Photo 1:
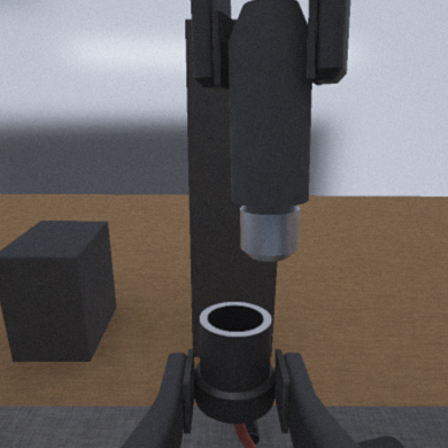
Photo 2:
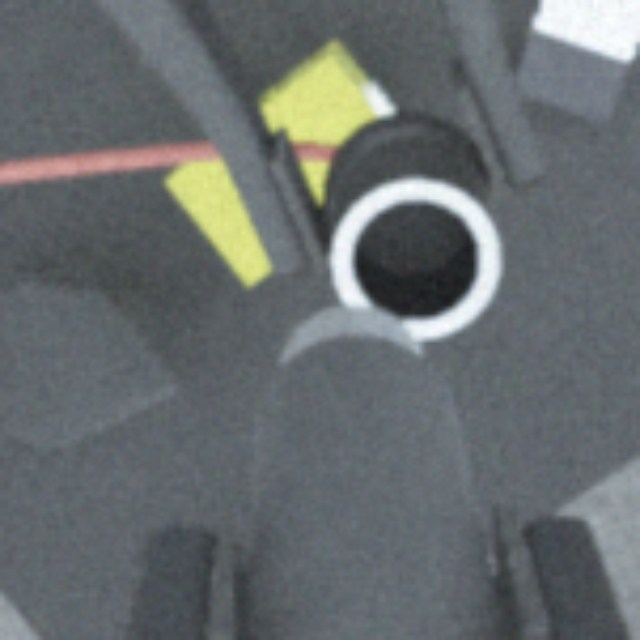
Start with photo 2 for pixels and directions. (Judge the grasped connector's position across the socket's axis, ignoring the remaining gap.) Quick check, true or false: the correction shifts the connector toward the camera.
True

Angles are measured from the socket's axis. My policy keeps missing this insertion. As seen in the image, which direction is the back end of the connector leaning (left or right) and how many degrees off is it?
Right, 2 degrees

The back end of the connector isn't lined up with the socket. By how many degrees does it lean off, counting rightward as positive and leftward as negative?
+2°

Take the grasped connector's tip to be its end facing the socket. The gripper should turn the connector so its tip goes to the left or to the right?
So the tip goes to the right.

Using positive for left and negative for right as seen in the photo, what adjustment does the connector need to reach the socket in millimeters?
-8 mm

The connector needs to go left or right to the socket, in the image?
Right
